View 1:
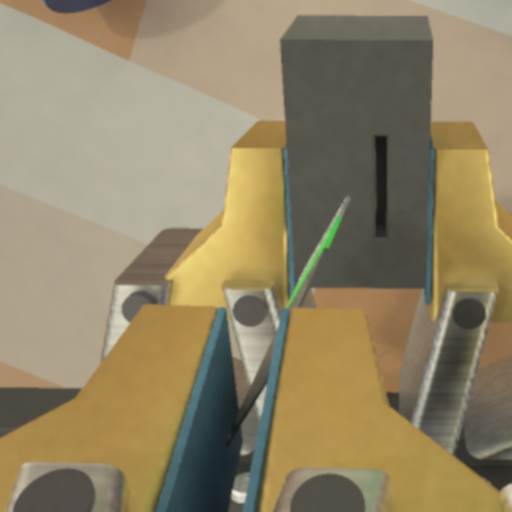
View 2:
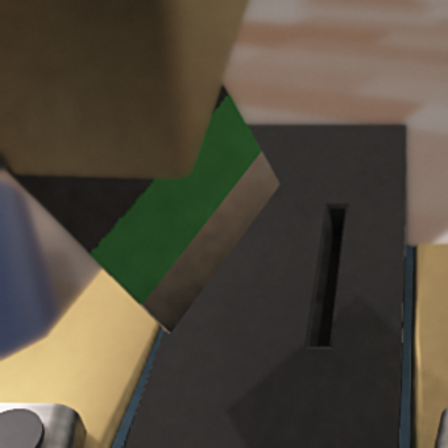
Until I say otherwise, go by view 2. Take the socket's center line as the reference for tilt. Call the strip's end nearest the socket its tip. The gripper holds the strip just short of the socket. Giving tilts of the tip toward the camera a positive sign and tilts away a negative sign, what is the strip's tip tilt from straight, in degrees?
-5°
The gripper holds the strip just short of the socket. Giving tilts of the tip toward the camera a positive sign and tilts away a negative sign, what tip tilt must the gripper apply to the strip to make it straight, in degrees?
+5°
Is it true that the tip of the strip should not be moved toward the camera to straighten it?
No
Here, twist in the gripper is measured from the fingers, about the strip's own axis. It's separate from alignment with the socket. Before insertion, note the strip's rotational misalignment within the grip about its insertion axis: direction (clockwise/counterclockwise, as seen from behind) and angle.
Clockwise, 25°
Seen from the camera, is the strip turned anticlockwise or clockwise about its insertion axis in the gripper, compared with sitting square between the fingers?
Clockwise
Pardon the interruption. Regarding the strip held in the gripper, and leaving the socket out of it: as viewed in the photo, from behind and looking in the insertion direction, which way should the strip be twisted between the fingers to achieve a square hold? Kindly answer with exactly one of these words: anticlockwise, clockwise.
anticlockwise
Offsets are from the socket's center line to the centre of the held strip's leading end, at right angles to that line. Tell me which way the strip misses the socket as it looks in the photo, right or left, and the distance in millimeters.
Left, 7.3 millimeters
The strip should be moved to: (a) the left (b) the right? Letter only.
b
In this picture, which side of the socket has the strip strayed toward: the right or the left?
It has strayed toward the left.
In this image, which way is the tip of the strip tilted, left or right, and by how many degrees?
Right, 12 degrees
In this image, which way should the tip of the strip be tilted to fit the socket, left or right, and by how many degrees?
Left, 12 degrees
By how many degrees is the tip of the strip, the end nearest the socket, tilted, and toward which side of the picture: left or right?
12° to the right
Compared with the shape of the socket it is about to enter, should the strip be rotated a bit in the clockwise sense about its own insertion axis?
No
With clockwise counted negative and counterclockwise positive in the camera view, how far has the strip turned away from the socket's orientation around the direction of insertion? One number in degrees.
-27°
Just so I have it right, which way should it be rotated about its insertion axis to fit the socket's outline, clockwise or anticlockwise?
Anticlockwise
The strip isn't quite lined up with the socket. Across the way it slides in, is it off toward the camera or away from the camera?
toward
